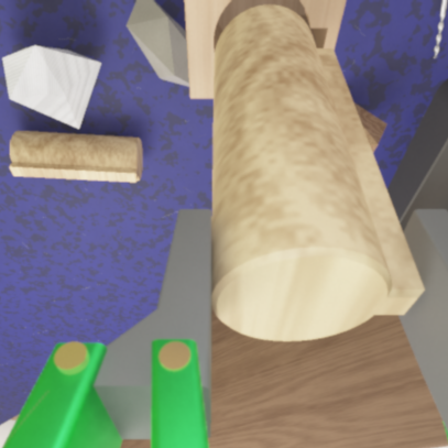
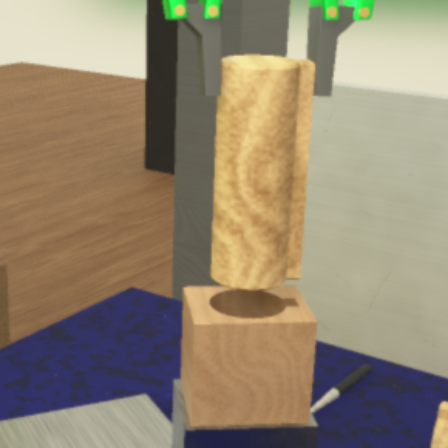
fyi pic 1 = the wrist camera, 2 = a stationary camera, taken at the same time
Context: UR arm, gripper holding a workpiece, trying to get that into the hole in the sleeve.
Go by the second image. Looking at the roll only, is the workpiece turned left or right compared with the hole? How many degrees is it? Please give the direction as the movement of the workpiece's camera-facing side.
0 degrees
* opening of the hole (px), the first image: (261, 42)
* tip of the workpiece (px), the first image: (263, 60)
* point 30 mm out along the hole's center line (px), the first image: (267, 81)
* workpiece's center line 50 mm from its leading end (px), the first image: (275, 139)
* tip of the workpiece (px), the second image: (248, 277)
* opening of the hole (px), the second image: (247, 303)
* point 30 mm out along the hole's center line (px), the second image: (250, 248)
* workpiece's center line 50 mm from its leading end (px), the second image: (253, 182)
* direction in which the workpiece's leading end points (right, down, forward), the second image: [-0.02, 0.94, 0.35]
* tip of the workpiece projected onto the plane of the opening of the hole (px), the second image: (247, 303)
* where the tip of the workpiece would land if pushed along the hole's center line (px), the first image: (261, 43)
